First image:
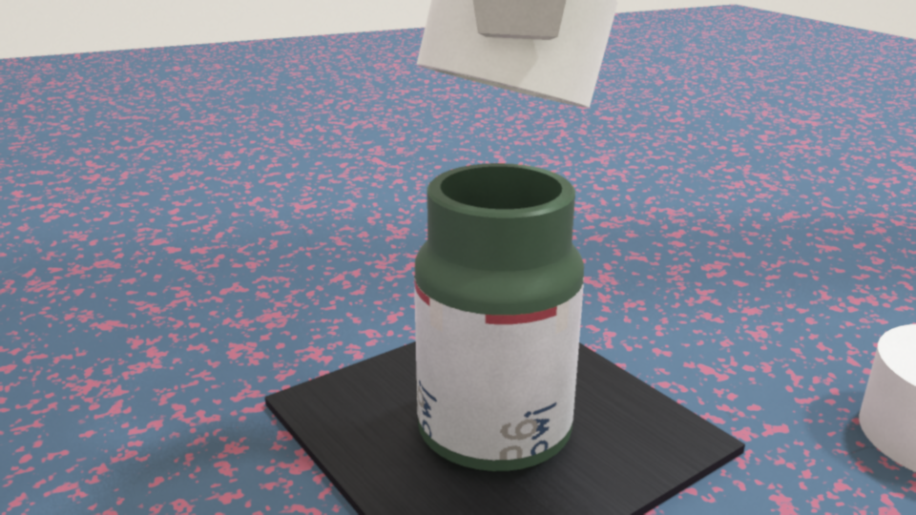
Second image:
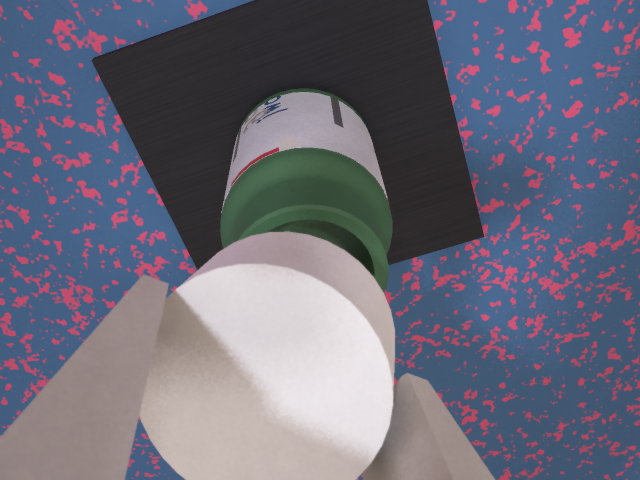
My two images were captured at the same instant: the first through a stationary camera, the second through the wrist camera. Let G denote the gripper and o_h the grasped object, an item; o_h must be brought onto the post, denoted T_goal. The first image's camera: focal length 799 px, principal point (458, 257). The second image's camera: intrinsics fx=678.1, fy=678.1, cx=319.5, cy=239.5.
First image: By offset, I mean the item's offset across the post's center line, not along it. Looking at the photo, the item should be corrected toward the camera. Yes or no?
Yes

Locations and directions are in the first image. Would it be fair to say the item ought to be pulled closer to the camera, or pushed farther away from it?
pulled

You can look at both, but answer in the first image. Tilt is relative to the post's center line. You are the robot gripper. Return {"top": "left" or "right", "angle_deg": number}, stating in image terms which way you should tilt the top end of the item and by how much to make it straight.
{"top": "left", "angle_deg": 13}

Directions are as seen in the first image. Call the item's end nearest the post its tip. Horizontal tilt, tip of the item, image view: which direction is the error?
Left

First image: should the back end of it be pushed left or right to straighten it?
left

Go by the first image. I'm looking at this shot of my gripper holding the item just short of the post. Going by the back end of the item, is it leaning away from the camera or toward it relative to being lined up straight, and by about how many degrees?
Away from the camera, 15°
